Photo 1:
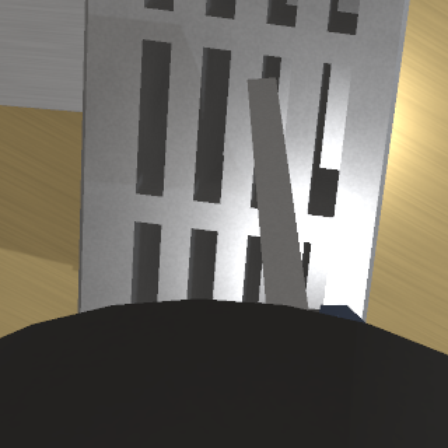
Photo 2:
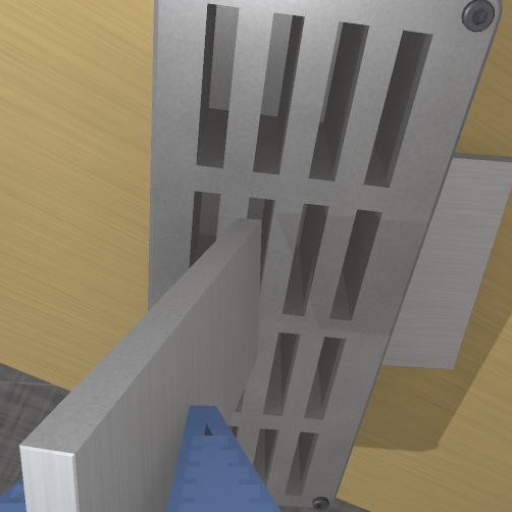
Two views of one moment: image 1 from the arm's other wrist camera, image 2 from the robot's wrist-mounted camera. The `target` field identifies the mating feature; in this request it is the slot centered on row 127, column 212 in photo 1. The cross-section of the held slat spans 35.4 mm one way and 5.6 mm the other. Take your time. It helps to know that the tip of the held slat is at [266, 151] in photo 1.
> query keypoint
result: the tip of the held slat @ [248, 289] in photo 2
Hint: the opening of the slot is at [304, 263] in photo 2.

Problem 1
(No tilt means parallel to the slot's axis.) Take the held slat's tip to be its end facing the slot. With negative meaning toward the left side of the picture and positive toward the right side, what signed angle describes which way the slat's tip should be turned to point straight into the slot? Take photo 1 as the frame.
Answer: +11°
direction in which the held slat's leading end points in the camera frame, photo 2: [0.19, -0.28, 0.94]
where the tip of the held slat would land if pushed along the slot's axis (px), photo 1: [275, 134]
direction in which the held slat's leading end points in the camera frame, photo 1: [-0.19, -0.56, 0.81]
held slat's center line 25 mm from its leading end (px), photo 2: [221, 334]
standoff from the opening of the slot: 13 mm
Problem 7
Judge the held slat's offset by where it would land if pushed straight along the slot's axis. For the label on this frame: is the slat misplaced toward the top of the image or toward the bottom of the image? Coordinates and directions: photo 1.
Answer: Bottom
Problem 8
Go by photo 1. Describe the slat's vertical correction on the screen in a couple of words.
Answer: Move it up
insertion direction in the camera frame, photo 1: [0.00, -0.28, 0.96]
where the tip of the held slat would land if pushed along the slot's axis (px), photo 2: [249, 258]
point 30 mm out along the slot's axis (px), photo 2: [311, 346]
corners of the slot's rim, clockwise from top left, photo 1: [203, 47], [232, 50], [220, 204], [193, 200]
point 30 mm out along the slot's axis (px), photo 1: [177, 170]
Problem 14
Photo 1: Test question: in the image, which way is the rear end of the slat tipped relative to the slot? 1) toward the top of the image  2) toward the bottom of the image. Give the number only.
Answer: 2
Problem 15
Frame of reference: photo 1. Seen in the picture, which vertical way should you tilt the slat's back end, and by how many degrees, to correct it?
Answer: Up, 18°
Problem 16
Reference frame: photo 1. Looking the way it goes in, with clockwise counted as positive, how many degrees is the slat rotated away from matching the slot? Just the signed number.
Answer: -8
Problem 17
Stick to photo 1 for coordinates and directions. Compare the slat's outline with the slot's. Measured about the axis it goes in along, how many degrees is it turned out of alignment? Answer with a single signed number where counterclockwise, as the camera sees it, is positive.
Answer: +8 degrees
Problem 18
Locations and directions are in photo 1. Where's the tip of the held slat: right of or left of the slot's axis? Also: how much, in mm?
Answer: 14 mm right
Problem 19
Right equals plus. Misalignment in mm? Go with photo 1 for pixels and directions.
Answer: 14 mm
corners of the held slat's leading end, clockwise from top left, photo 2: [238, 217], [261, 219], [258, 357], [236, 354]
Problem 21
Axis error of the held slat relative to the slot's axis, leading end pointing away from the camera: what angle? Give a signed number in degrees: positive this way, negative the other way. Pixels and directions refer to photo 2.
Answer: 18
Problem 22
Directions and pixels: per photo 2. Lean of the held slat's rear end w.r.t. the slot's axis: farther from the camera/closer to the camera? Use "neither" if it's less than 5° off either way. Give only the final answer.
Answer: closer
